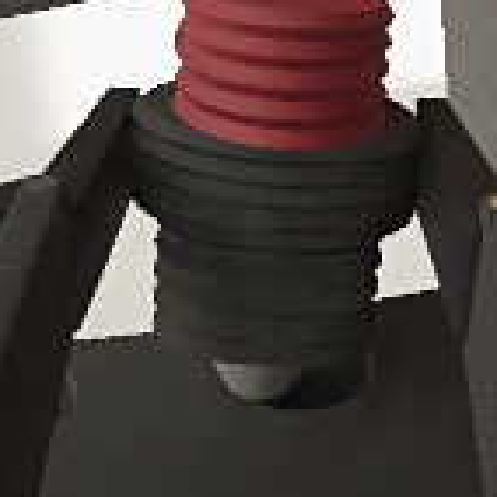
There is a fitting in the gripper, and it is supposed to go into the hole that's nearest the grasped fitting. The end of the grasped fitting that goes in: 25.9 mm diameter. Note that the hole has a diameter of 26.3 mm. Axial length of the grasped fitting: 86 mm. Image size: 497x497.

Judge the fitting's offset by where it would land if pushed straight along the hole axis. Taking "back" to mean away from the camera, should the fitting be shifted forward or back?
back

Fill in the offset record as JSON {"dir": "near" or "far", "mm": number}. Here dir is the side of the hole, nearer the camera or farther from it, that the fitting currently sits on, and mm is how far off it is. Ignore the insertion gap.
{"dir": "near", "mm": 2.2}

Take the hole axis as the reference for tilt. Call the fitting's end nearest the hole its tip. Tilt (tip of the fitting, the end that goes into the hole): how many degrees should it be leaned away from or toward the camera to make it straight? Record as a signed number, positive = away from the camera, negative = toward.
2.9°

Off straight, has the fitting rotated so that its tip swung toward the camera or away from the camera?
Toward the camera

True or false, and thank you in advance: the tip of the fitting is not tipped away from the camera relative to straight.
True

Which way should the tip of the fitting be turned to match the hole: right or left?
Right

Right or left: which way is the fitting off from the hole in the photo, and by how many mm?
Left, 12.1 mm

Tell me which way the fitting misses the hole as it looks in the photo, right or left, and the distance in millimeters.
Left, 12.1 millimeters
